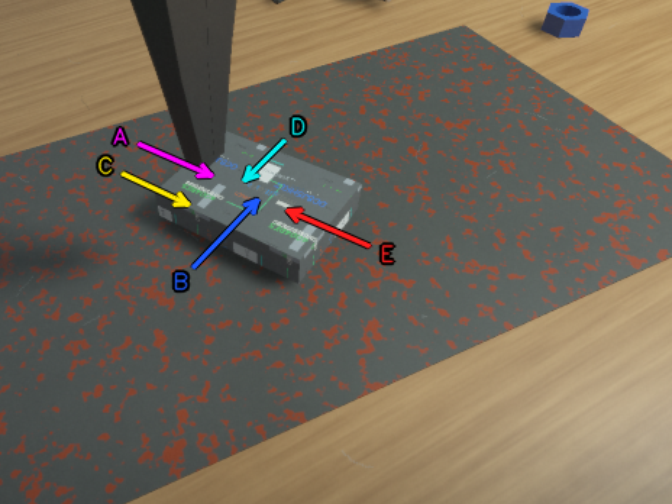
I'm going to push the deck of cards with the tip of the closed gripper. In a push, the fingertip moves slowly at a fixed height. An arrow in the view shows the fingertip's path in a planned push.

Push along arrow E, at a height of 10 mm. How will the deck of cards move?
It slides along with almost no turn.
